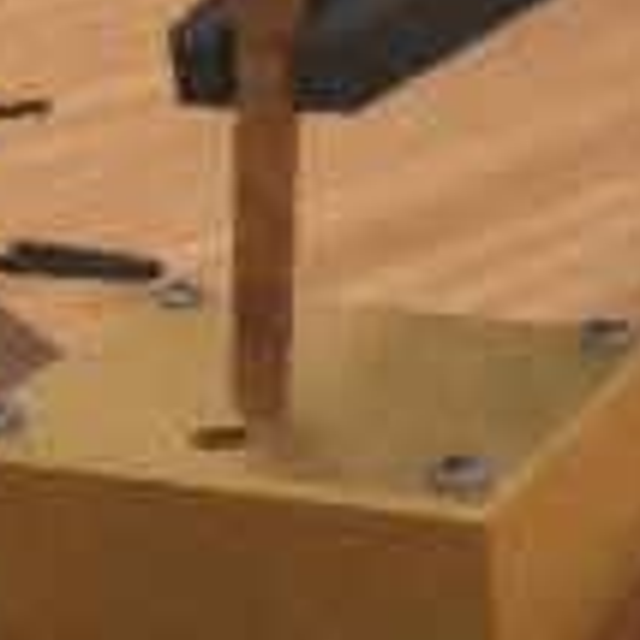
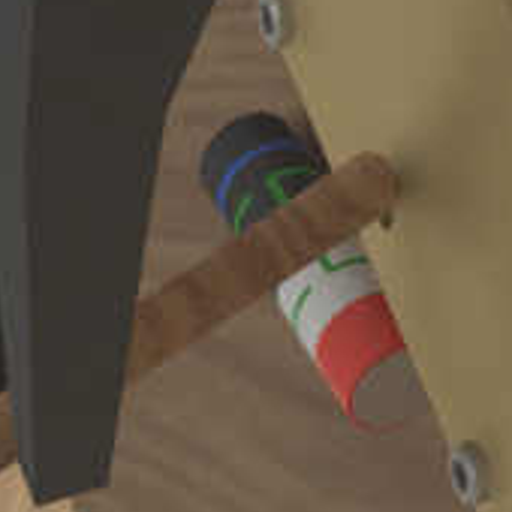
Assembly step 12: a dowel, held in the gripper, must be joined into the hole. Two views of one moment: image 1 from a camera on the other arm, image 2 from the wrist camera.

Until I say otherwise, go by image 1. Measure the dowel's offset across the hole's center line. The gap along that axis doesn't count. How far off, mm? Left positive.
-4 mm

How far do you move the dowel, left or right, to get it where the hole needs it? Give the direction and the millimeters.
4 mm left

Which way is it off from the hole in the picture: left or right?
Right

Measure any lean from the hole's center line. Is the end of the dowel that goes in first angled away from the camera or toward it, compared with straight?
away

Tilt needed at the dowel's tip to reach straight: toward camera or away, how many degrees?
Toward, 16°

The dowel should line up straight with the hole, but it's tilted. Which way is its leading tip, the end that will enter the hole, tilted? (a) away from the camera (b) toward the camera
a

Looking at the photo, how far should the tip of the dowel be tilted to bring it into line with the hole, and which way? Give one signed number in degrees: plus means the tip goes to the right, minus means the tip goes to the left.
7°

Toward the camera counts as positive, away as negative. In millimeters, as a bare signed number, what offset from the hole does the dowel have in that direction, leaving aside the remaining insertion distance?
-4

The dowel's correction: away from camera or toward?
Toward the camera.
